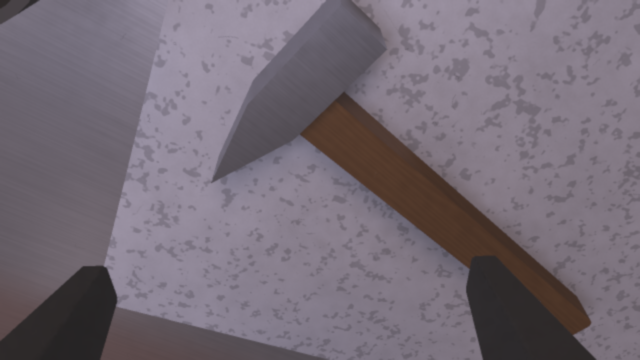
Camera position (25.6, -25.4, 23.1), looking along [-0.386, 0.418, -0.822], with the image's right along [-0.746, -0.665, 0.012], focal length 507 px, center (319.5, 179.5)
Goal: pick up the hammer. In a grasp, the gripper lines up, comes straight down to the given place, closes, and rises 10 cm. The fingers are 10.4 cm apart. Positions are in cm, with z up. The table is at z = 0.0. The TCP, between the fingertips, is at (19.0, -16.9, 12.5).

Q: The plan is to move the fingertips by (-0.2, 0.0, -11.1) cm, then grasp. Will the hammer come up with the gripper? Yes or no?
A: No

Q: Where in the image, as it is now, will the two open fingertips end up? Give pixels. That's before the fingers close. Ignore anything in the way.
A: (190, 112) and (410, 106)

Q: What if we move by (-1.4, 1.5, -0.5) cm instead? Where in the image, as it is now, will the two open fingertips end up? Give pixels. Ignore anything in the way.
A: (133, 316) and (454, 308)

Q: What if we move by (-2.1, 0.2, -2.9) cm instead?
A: (189, 252) and (480, 245)

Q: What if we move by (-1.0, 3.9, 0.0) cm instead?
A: (81, 359) and (394, 351)
